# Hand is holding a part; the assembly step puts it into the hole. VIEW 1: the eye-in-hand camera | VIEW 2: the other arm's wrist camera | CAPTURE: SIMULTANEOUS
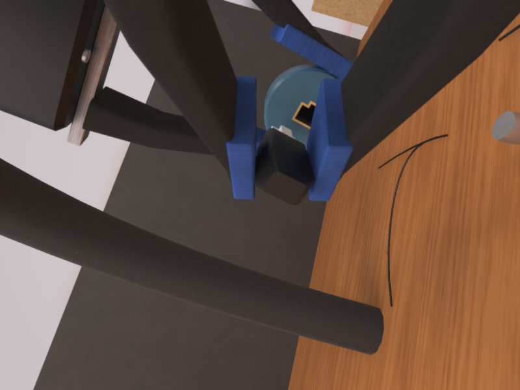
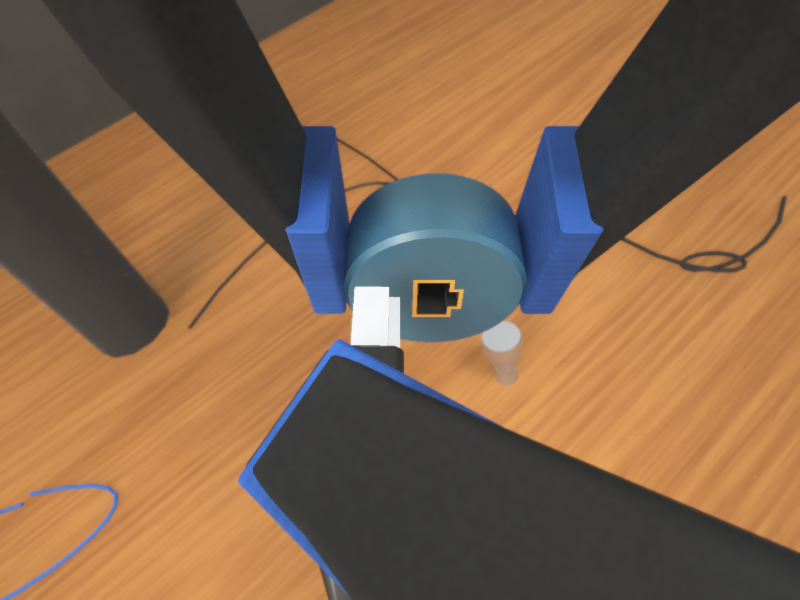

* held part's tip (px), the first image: (280, 138)
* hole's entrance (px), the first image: (309, 117)
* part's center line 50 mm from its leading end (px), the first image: (284, 183)
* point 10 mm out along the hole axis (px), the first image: (312, 123)
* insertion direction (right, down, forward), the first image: [0.02, -0.44, 0.90]
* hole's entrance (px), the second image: (432, 299)
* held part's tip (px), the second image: (373, 303)
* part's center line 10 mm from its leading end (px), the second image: (371, 345)
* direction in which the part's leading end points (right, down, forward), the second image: [0.00, -0.80, 0.60]
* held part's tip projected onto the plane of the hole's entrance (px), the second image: (374, 274)
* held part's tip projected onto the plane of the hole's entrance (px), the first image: (279, 133)
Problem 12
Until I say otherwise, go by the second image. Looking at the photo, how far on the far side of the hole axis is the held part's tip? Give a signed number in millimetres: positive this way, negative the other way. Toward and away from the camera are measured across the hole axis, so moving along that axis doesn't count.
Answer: -9
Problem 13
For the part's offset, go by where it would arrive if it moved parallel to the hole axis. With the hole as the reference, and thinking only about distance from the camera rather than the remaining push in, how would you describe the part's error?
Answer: Closer to the camera than the target
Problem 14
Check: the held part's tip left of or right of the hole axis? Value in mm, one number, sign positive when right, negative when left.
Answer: -13
